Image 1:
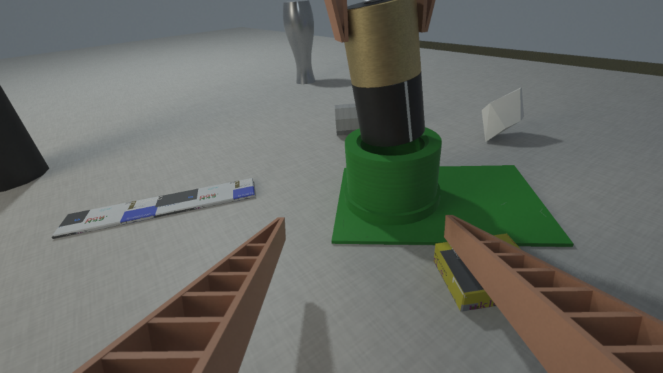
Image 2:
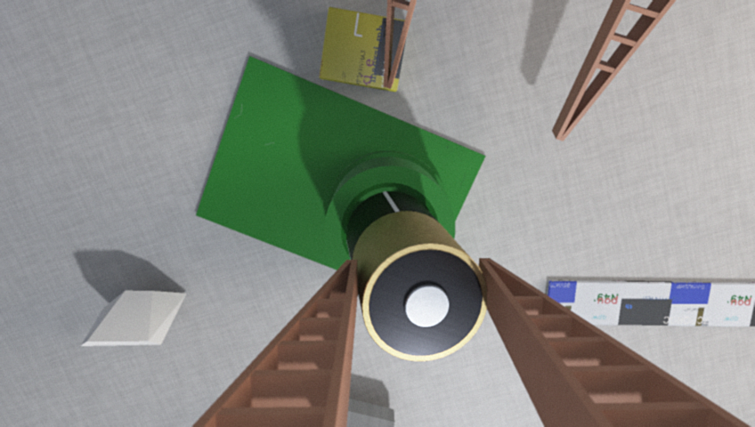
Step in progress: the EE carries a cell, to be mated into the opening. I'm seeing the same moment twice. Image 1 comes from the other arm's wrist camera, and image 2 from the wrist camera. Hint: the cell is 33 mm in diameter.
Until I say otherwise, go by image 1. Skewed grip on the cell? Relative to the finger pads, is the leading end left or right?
Right

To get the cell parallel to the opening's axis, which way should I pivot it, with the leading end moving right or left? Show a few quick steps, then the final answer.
Leading end at (392, 132)
50 mm back along its center line: (379, 29)
If it were straight, that would be at (394, 26)
The difference has a component of 14.4 px left
At about 2.29 px/mm, that's 14.4 / 2.29 = 6.3 mm
Its tail end leans asin(6.3 / 50) = 7° that way, so its leading end points right
=> Left

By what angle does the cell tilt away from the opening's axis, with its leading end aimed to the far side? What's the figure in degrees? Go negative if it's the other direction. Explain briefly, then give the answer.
If it were straight, the cell would be seen about 67° from end-on
It's seen about 66° from end-on
Its tail end leans 67 - 66 = 1° to the near side, so its leading end points to the far side
=> 1

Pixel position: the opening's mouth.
(392, 139)

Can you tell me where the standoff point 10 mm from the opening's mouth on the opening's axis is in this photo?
(392, 121)

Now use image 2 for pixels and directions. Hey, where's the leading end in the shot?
(389, 233)

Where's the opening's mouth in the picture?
(389, 231)

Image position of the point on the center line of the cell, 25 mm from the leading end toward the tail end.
(401, 256)

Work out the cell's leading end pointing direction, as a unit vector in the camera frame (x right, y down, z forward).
[-0.13, -0.26, 0.96]

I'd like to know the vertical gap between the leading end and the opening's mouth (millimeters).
4.0

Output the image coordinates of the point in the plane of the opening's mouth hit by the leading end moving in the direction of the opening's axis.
(389, 230)

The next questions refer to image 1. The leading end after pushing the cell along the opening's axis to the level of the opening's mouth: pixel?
(392, 139)

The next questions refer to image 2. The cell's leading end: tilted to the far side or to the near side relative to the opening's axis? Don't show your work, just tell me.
Near side

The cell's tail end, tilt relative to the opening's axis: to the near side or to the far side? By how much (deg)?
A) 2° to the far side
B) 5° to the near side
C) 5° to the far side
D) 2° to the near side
A
